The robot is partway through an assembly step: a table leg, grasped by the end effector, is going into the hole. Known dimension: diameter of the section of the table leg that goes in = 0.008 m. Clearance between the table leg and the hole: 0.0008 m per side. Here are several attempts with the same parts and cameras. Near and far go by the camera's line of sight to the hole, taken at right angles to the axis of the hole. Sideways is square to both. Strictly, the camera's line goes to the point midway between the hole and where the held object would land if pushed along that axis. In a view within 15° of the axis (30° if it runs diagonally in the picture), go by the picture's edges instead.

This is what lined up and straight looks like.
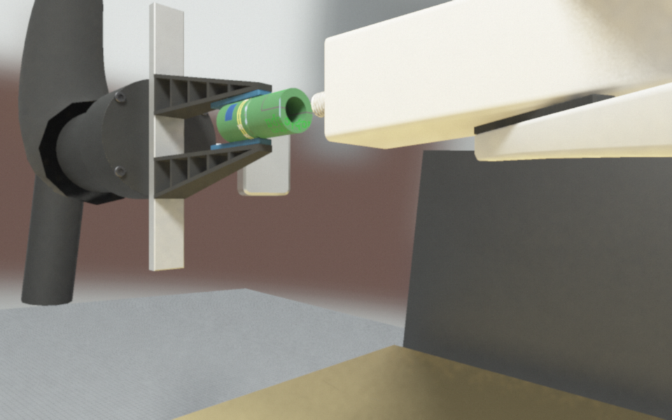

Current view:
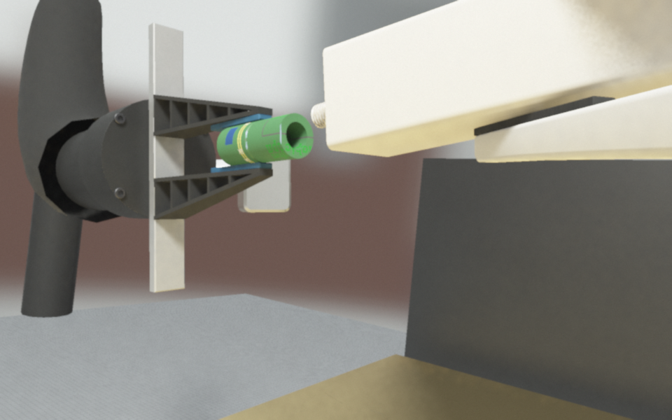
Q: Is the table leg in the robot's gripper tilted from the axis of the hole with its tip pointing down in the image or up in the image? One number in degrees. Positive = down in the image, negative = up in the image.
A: 2.6
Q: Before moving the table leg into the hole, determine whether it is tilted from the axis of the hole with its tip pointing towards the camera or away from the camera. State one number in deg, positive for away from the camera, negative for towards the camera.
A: -0.8
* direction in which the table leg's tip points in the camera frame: [-0.72, 0.06, 0.70]

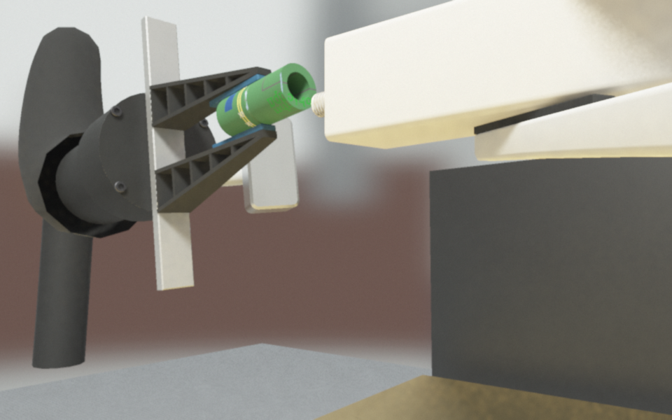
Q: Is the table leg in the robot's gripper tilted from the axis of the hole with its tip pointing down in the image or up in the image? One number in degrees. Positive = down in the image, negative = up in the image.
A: -7.5
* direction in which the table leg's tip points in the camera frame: [-0.72, 0.00, 0.70]

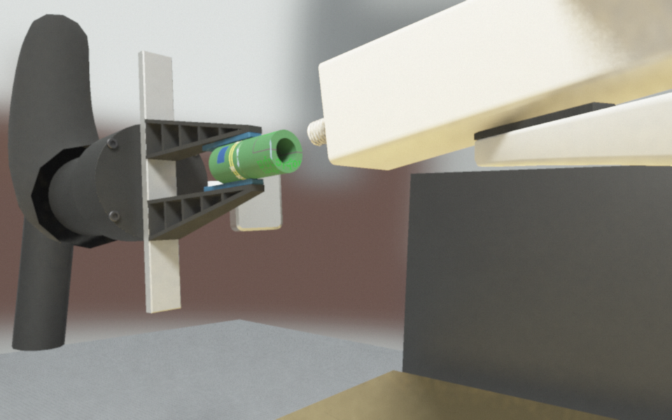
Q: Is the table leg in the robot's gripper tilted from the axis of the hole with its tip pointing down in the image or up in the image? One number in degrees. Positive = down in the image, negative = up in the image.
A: 3.9
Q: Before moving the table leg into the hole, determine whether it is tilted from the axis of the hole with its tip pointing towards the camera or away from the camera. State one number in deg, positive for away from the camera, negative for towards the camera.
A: -2.3
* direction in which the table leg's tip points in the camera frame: [-0.74, 0.15, 0.66]

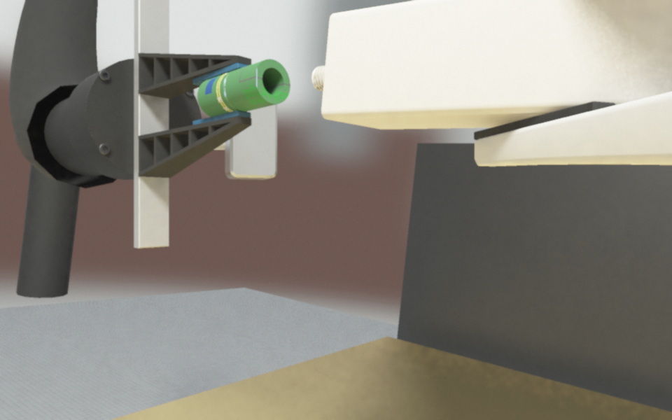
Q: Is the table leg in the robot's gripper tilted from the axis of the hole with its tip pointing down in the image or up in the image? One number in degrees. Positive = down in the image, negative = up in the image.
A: -7.0
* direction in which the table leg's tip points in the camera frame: [-0.71, -0.13, 0.69]

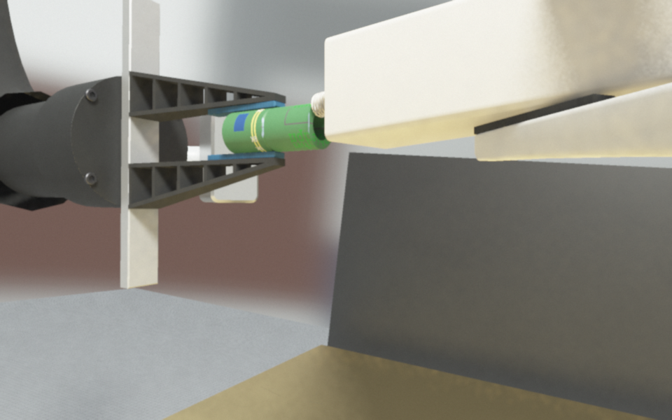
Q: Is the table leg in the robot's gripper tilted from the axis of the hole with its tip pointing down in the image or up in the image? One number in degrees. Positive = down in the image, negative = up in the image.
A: 3.4
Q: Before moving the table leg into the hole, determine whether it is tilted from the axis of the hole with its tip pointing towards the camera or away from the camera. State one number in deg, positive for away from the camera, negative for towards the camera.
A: 12.0
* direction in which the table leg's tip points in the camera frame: [-0.72, 0.00, 0.70]

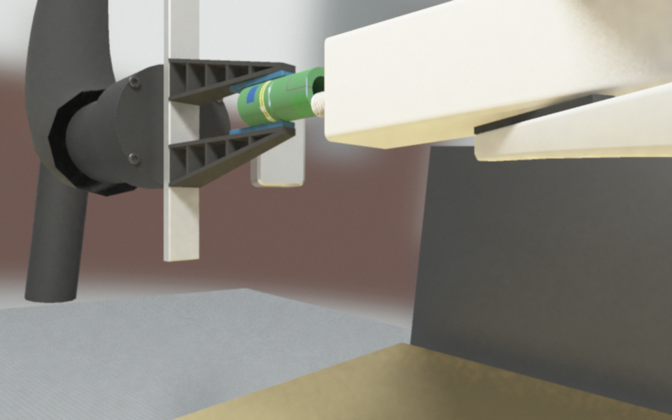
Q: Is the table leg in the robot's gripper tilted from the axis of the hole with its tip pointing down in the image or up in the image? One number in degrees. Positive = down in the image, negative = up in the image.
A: 0.0
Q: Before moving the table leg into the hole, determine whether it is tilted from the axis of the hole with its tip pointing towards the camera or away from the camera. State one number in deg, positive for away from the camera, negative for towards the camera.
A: 0.0
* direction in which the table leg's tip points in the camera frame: [-0.72, 0.00, 0.70]

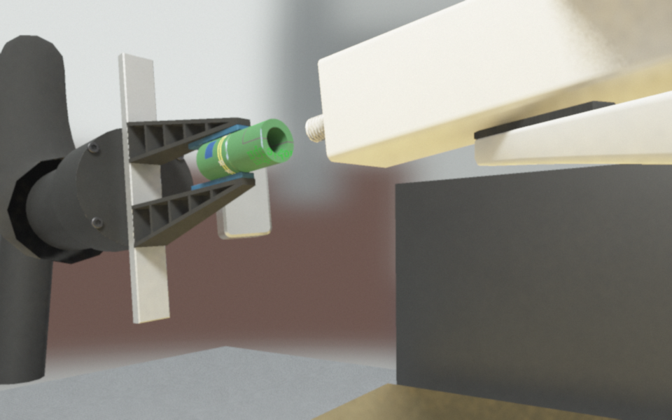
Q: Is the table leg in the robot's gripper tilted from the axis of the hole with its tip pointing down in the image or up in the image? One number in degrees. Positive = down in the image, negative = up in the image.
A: -0.1
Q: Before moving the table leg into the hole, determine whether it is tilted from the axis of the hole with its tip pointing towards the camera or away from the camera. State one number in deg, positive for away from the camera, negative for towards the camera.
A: 0.0
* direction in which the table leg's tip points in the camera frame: [-0.75, 0.13, 0.65]
